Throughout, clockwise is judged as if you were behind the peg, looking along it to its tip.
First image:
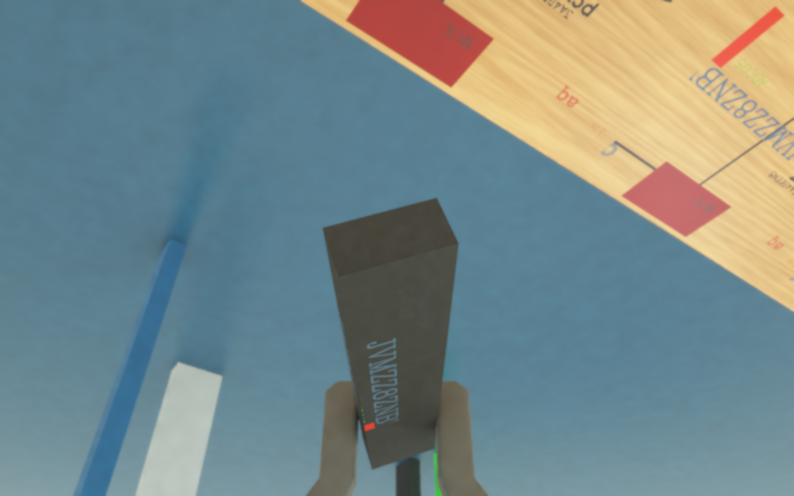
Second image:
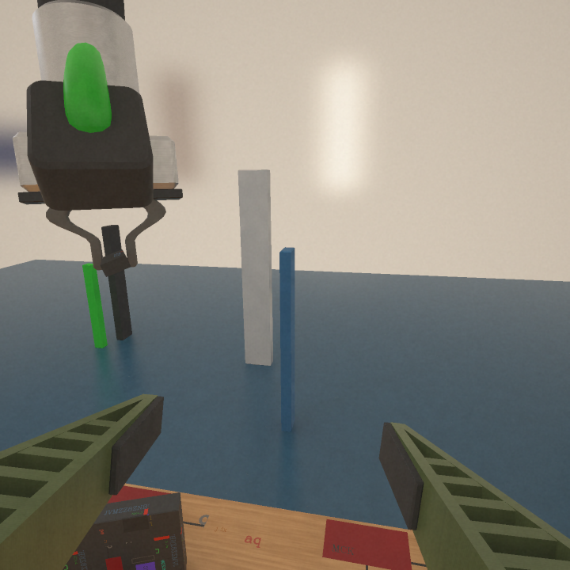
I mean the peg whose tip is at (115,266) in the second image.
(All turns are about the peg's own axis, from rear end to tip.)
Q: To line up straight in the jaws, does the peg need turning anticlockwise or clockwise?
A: Anticlockwise
